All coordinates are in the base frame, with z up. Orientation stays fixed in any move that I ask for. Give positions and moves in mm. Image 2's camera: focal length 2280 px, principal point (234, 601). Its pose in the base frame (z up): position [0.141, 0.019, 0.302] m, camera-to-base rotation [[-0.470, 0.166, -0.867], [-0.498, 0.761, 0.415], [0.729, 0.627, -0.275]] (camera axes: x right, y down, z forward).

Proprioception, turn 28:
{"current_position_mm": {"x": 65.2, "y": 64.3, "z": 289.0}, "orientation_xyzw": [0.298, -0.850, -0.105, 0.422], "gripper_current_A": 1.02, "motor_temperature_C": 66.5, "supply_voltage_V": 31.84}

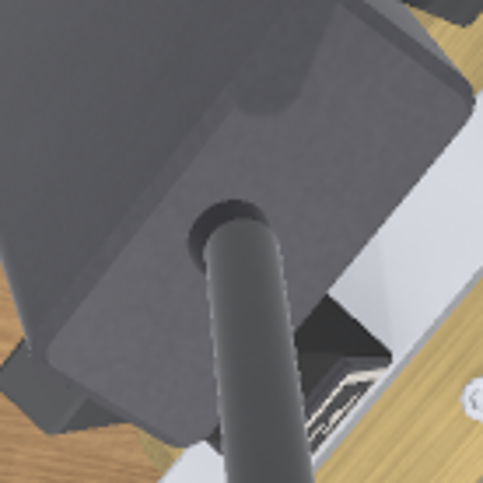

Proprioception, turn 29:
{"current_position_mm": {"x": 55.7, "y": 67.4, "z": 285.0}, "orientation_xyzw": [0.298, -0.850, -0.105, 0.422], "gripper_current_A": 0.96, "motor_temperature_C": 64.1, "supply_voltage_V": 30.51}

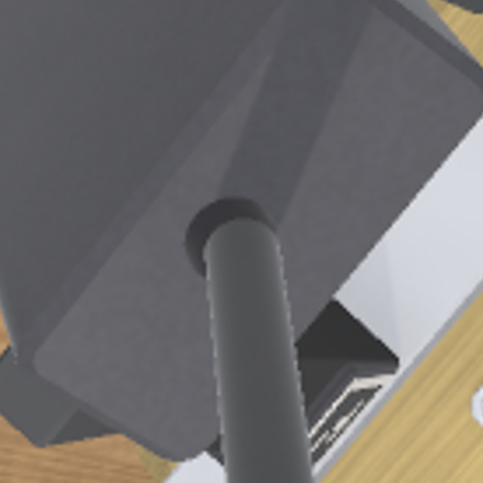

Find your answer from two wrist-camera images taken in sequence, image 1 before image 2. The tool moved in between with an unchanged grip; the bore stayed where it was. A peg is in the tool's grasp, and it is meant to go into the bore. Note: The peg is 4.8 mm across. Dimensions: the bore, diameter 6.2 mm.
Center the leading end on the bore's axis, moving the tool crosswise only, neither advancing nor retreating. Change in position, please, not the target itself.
{"x": -0.1, "y": 0.5, "z": 0.1}
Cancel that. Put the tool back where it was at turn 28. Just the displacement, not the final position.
{"x": 9.5, "y": -3.1, "z": 4.0}
